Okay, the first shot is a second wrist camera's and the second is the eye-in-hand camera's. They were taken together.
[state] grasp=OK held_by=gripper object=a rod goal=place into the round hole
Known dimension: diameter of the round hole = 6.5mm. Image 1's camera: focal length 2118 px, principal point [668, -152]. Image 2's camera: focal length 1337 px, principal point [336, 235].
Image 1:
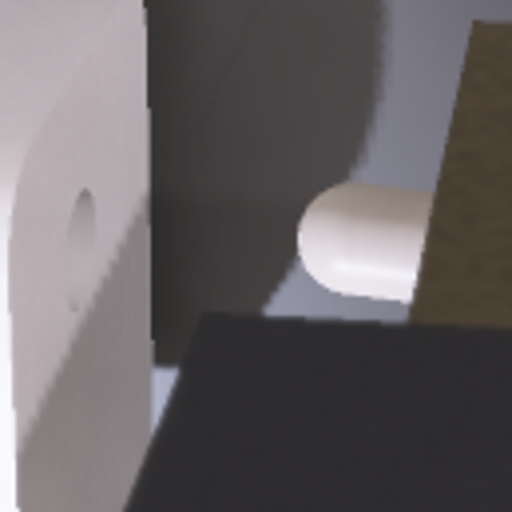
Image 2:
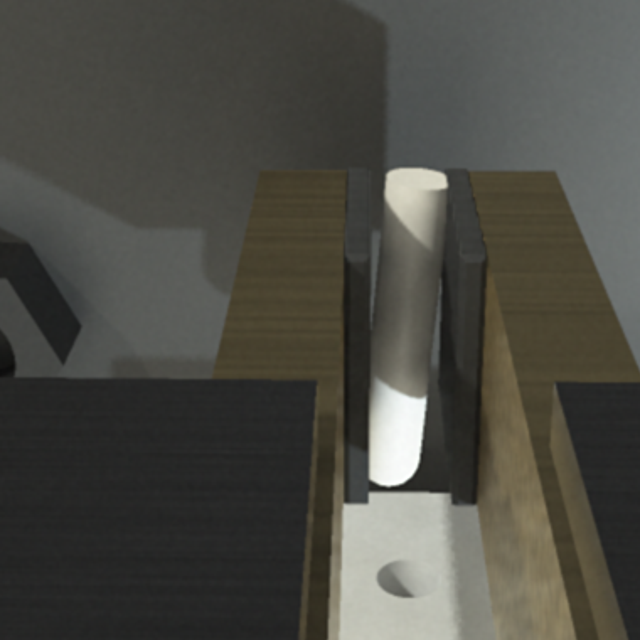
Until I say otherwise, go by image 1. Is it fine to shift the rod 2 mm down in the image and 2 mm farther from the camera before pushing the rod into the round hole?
Not yet. Tilt the rod's rear end 4.3° up in the image and 2.1° closer to the camera, pivoting on its leading end. Then make that move, and push it straight in.
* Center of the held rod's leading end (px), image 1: [299, 231]
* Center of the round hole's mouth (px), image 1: [80, 250]
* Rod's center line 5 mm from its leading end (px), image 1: [393, 243]
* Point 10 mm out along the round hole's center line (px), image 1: [265, 259]
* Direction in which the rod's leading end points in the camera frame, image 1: [-0.99, -0.14, -0.05]
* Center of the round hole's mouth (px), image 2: [408, 578]
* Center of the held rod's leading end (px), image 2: [386, 480]
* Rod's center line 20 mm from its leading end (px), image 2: [407, 290]
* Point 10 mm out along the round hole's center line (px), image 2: [410, 492]
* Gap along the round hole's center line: 12 mm
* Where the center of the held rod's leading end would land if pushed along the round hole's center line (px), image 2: [384, 585]
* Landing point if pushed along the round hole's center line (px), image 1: [73, 219]
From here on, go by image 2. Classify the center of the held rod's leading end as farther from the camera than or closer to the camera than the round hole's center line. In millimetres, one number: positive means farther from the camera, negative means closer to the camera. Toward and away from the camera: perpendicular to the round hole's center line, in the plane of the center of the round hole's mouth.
-1
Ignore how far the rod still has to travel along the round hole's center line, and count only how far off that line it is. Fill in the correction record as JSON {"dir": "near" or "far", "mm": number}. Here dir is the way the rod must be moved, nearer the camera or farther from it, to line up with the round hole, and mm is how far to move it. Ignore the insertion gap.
{"dir": "far", "mm": 1}
